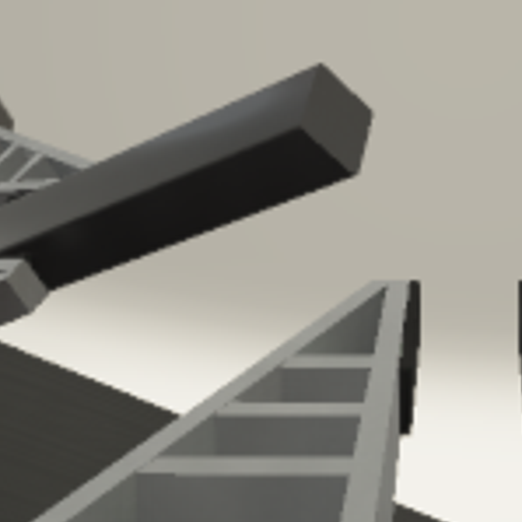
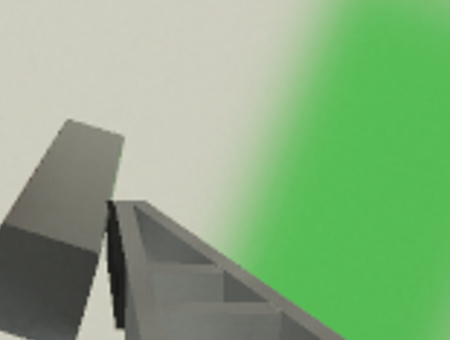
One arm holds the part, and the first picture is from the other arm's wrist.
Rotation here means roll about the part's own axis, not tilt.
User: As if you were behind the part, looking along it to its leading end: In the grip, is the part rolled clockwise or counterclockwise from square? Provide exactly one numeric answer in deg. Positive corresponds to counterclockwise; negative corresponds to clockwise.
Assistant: -16

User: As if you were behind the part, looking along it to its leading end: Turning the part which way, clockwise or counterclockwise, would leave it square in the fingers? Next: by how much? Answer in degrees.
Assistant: Counterclockwise, 16 degrees

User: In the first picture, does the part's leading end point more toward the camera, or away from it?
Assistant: Toward
